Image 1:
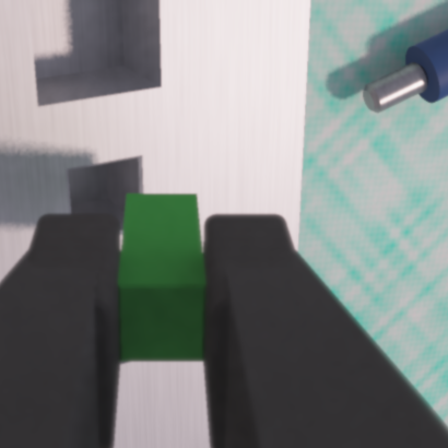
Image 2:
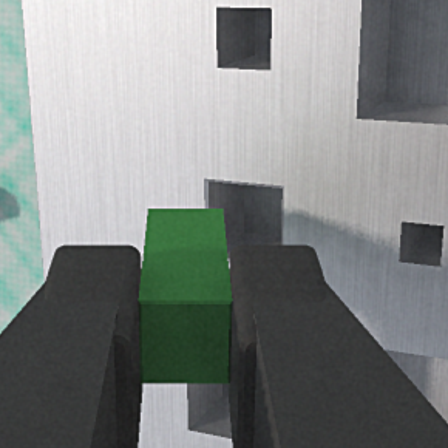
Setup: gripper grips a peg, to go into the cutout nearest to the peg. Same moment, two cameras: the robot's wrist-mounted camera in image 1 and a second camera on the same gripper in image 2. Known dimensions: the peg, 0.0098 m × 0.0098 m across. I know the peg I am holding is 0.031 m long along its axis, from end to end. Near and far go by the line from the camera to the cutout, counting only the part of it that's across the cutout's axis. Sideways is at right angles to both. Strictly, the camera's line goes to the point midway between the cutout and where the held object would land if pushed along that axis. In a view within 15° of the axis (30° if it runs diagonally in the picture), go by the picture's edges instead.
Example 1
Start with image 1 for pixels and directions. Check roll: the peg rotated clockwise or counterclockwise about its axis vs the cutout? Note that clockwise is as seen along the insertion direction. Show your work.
Across its tip, its midline runs from (127, 225) to (196, 225)
Matched to the cutout, that would run from (127, 226) to (196, 224)
So it's rolled about 2° clockwise
Answer: Clockwise
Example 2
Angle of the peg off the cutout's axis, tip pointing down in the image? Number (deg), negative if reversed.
-16
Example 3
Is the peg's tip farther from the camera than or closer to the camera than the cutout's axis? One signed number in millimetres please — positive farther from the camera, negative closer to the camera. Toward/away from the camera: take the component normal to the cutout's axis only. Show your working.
Image 1: tip at (161, 225), cutout at (106, 200)
Image 2: tip at (185, 242), cutout at (243, 224)
Let g be the gap along the axis, d the offset away from image 1's camera, and s the offset downward in image 1
s ≈ -2.3 mm
In image 1 it looks 8.2 mm out along the axis: 0.51 g + 0.86 d + 0.01 s = 8.2
In image 2 it looks -2.3 mm across the axis (down is positive): -1.0 d - 0.1 s = -2.3
Solving: g = 11.9 mm, d = 2.5 mm
Answer: 2.5
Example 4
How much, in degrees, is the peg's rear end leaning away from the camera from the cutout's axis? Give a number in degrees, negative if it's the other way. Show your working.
Tip at (161, 225)
30 mm back along its center line: (161, 320)
If it were straight, that would be at (272, 317)
The difference has a component of 65.6 px closer to the camera
At about 6.62 px/mm, that's 65.6 / 6.62 = 9.9 mm
Its rear end leans asin(9.9 / 30) = 19° that way, so its tip points farther from the camera
Answer: -19
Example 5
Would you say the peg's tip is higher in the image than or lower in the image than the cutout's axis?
Higher
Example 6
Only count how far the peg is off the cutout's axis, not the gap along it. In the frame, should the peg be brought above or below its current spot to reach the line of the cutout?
Below
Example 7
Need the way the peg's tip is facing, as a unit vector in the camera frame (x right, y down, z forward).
[0.00, -0.44, 0.90]
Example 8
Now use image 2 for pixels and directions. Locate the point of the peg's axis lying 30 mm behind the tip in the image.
(185, 339)
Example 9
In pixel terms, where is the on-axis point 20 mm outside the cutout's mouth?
(182, 266)
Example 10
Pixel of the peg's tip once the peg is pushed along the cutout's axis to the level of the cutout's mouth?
(221, 219)
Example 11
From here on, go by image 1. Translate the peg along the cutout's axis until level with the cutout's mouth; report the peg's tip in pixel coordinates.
(128, 197)
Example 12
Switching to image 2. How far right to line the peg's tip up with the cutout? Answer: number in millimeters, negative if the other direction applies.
3.5
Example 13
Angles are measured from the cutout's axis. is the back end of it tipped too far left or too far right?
right
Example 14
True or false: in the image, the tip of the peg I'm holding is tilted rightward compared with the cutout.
False
